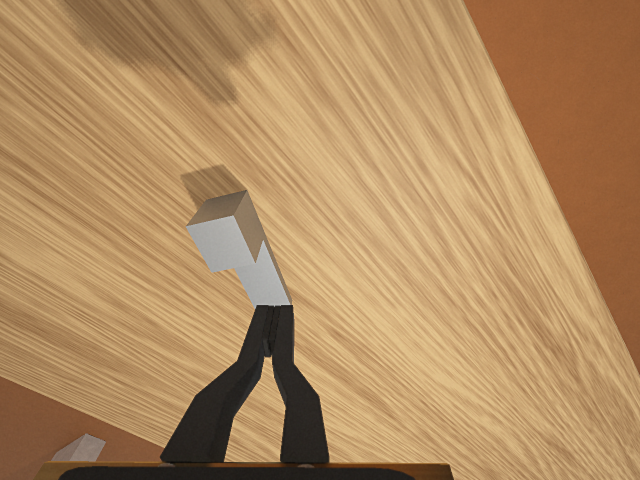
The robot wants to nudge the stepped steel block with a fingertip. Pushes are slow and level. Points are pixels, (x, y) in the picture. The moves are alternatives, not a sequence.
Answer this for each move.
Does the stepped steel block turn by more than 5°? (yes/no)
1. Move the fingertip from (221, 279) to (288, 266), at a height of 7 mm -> yes
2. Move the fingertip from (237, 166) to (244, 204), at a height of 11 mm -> no
